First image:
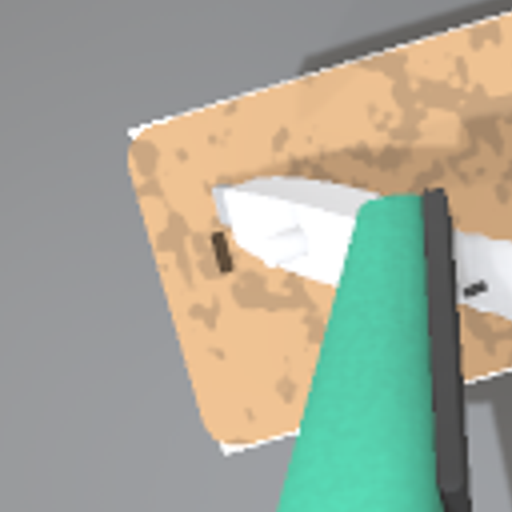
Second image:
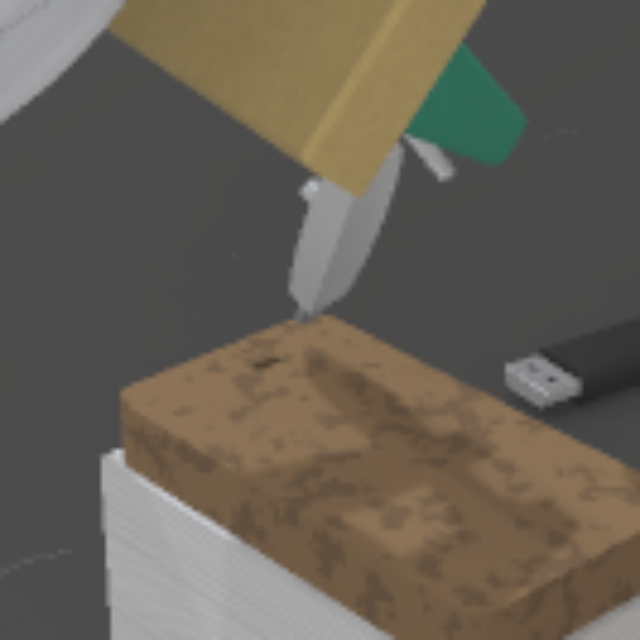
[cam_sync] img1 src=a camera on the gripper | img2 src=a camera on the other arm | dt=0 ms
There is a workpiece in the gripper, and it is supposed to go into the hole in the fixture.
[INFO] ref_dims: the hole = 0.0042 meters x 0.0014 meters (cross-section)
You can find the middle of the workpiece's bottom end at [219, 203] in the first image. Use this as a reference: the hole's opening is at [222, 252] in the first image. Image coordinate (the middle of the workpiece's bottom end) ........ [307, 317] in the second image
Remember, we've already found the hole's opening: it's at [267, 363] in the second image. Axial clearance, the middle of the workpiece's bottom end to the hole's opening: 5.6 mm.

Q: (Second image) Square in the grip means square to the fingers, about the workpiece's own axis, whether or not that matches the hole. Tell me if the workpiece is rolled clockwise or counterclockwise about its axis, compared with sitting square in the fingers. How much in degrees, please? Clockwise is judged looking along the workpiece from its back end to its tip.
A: 6° counterclockwise

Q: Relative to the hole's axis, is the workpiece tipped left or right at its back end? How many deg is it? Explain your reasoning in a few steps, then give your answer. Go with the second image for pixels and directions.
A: Tip at [307, 317]
20 mm back along its center line: [337, 237]
If it were straight, that would be at [308, 164]
The difference has a component of 27.8 px right
At about 8.81 px/mm, that's 27.8 / 8.81 = 3.2 mm
Its back end leans asin(3.2 / 20) = 9° that way, so its tip points left
=> 9° right

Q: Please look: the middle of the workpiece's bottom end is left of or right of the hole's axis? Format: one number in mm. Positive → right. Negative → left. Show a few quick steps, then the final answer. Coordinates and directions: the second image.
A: Tip at [307, 317], hole at [267, 363]
Gap along the axis ≈ 5.6 mm
Pushed straight in, it lands at [307, 358]
Its miss has a component of 40.7 px right
Scale that way ≈ 8.17 px/mm
Offset = 40.7 / 8.17 = 5.0 mm
=> 5.0

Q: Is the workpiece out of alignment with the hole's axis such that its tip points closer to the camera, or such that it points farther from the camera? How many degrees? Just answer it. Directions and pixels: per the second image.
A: 36° farther
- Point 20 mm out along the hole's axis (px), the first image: [176, 262]
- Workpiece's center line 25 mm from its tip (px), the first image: [340, 235]
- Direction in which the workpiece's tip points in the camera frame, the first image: [-0.50, -0.07, 0.86]
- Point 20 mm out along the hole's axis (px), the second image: [265, 213]
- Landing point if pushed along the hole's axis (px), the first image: [231, 201]

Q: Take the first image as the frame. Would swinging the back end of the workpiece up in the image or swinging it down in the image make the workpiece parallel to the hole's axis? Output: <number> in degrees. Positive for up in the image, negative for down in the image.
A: 5
